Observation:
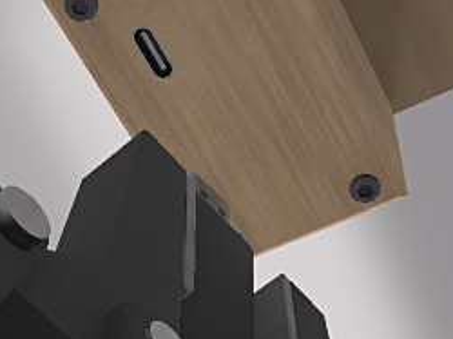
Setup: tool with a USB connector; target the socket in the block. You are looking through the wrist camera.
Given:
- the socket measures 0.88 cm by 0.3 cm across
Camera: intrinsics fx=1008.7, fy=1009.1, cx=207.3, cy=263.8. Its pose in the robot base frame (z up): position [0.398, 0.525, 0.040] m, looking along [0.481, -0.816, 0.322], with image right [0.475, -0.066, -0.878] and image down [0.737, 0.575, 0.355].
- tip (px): (206, 194)
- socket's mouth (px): (153, 53)
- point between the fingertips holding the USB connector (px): (207, 252)
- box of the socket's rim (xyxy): [133, 28, 171, 77]
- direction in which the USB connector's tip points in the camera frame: [0.04, -0.61, 0.79]
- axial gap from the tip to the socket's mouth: 34 mm
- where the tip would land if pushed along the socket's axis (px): (220, 82)
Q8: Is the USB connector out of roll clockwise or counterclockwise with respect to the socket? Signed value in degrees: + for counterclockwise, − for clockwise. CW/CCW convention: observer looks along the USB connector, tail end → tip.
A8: +12.2
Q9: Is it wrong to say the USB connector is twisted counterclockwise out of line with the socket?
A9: No
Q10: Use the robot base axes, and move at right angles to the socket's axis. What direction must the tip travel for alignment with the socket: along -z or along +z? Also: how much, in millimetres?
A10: 7 mm +z
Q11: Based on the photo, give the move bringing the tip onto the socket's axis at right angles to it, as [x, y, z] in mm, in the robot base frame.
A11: [-9.1, 0.0, 7.0]
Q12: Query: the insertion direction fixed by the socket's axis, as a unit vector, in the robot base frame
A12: [0.00, -1.00, 0.00]
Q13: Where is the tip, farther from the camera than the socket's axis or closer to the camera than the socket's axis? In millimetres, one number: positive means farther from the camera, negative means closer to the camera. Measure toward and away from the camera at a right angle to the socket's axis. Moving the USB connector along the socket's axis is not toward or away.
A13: +3
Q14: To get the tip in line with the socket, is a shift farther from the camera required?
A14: no
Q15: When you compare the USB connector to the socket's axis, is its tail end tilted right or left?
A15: right
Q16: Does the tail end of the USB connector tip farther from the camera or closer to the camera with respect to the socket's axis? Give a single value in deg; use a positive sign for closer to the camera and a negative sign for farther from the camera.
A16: -2.0
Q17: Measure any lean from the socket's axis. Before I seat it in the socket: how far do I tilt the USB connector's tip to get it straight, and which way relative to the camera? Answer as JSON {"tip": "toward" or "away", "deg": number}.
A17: {"tip": "away", "deg": 2.0}
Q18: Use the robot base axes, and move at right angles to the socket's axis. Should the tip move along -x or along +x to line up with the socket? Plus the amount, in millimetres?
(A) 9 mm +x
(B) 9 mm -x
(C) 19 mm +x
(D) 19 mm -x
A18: B
